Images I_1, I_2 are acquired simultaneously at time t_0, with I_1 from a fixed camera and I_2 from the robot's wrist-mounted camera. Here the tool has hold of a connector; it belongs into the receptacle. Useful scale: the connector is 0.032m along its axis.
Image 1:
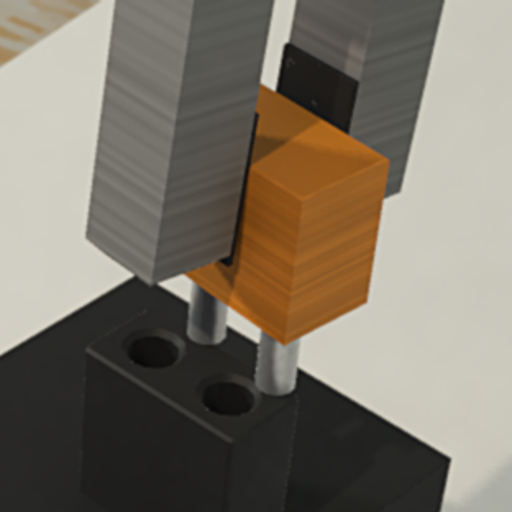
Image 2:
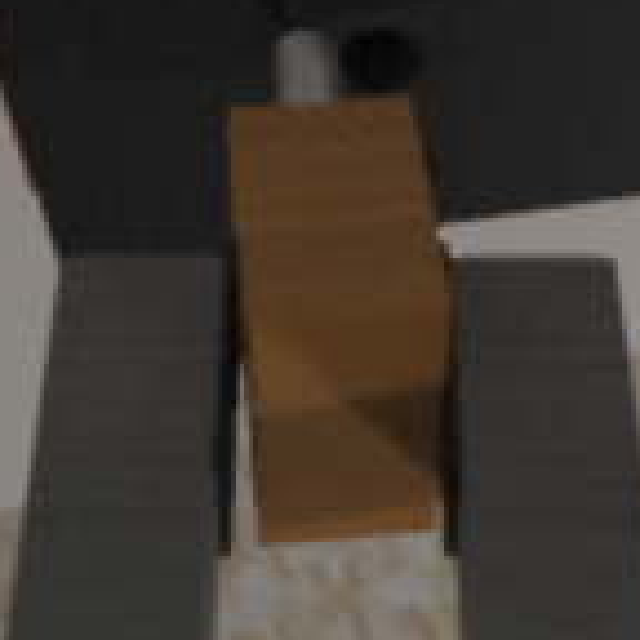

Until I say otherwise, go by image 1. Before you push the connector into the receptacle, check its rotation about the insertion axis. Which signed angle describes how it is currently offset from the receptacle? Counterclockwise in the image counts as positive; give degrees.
-6.0°

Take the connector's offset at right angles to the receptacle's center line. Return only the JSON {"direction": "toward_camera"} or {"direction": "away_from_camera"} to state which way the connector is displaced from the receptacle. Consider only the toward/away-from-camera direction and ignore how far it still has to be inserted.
{"direction": "away_from_camera"}

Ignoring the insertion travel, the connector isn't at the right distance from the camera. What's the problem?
It's too far from the camera.

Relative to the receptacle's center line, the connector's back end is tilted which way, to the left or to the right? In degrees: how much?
0.0°
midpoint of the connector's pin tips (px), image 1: [240, 357]
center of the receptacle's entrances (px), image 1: [190, 370]
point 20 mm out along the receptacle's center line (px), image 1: [202, 233]
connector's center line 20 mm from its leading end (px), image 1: [255, 220]
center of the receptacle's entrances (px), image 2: [382, 118]
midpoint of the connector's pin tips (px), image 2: [305, 109]
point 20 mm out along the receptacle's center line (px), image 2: [416, 303]
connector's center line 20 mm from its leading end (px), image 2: [330, 295]
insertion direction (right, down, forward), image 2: [-0.10, -0.65, 0.75]
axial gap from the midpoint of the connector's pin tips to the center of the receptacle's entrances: 0.1 mm
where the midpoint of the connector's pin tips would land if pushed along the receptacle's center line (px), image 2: [305, 108]
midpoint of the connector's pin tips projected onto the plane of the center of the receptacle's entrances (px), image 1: [239, 358]

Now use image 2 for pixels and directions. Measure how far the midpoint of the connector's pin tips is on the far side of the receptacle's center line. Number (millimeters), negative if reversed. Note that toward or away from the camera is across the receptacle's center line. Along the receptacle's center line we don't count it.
-2.5
